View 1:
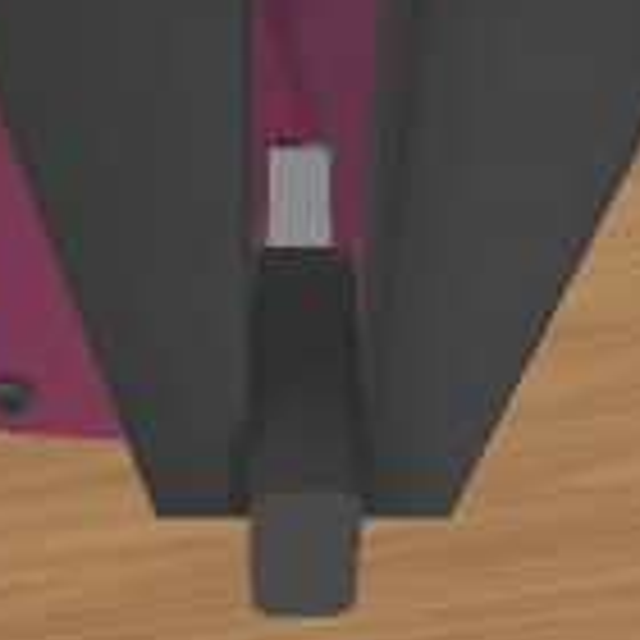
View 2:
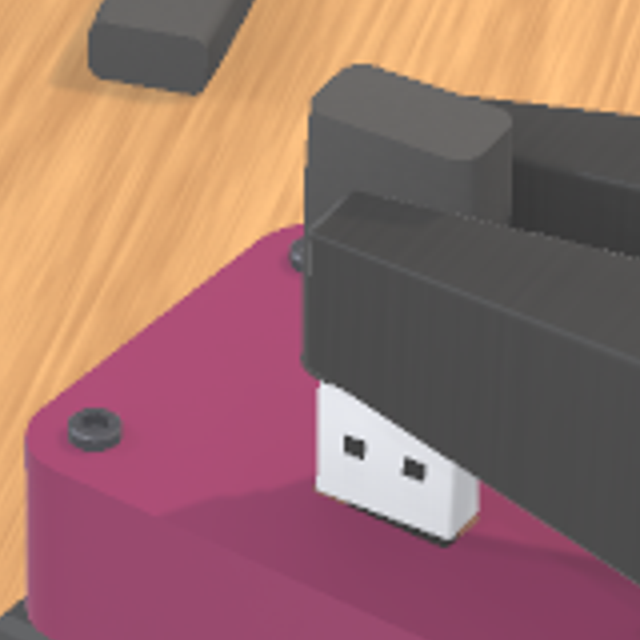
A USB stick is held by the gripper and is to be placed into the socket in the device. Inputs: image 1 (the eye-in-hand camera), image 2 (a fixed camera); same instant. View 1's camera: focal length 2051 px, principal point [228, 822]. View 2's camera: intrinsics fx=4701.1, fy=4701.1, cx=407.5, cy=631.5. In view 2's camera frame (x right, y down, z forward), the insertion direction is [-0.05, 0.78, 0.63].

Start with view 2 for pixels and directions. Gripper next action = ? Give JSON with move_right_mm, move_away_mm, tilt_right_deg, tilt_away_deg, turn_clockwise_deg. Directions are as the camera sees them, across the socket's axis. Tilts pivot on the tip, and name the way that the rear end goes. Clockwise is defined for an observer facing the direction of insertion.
{"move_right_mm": -0.1, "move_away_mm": 0.1, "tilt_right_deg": 1, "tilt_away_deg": 1, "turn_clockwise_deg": 4}

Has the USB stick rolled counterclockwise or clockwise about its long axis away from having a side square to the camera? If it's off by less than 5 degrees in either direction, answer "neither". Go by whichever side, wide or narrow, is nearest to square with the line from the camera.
clockwise
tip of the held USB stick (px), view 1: [296, 205]
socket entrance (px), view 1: [295, 204]
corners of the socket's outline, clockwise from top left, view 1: [270, 138], [336, 143], [319, 265], [257, 261]
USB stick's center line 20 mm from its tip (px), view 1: [301, 390]
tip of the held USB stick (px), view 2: [396, 501]
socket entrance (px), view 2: [395, 502]
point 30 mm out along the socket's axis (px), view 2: [414, 178]
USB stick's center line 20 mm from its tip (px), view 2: [404, 290]
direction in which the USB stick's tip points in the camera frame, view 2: [-0.03, 0.77, 0.64]
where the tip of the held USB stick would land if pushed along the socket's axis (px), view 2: [396, 504]
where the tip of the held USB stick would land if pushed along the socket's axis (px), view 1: [296, 203]
